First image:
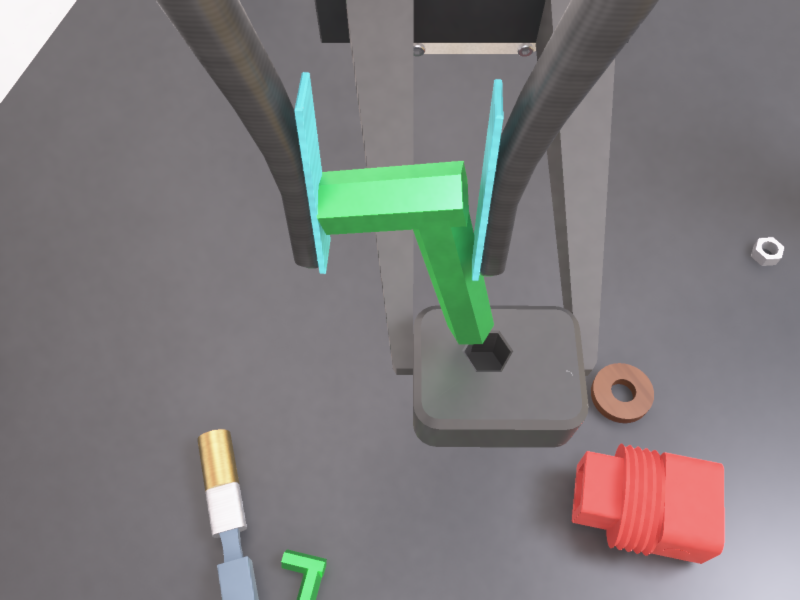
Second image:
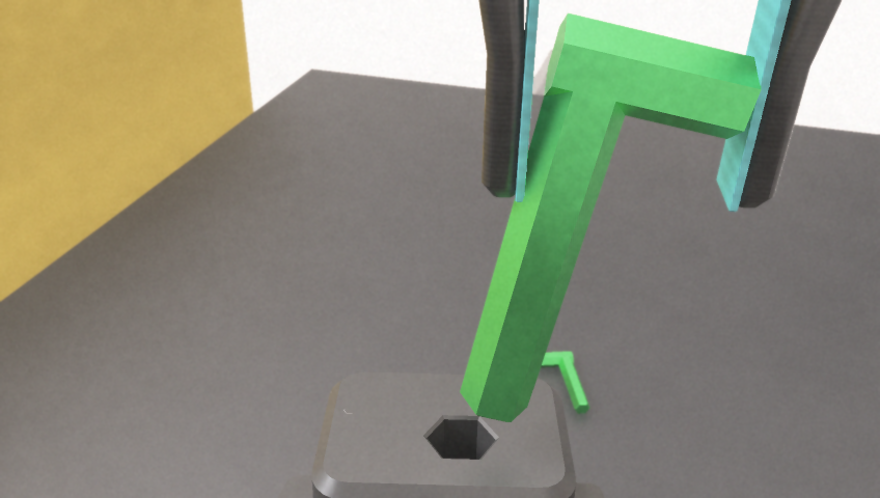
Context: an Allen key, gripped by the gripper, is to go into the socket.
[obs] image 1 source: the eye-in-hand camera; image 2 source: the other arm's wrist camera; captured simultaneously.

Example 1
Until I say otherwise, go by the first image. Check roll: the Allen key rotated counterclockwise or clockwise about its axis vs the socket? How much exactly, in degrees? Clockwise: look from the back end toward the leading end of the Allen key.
Clockwise, 3°
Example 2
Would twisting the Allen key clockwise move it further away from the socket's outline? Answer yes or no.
Yes
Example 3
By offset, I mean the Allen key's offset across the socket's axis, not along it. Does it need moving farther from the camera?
No.
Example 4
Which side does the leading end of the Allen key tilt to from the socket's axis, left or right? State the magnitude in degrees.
Right, 11°
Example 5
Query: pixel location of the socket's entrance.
(487, 350)
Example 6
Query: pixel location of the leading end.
(471, 326)
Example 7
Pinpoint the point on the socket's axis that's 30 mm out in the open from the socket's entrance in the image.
(504, 287)
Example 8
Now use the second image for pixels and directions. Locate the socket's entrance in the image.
(461, 436)
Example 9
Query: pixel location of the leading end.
(492, 402)
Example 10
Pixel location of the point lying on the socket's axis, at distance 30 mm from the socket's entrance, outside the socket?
(467, 253)
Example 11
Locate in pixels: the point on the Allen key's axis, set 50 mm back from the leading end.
(601, 51)
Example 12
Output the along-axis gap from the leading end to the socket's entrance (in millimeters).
8 mm
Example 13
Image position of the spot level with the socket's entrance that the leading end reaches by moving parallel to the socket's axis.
(490, 447)
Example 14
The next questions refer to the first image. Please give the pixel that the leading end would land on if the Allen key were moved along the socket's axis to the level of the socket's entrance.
(468, 341)
